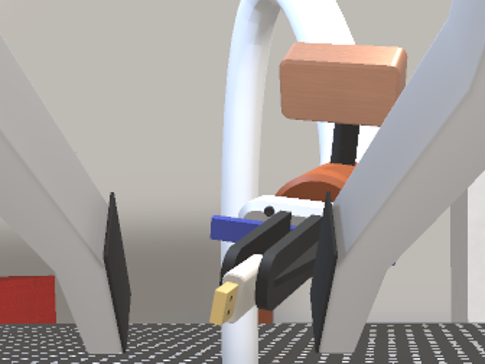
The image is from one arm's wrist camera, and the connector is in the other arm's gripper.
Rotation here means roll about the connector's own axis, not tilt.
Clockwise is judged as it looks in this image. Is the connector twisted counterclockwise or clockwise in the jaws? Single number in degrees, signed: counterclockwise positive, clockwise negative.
-7
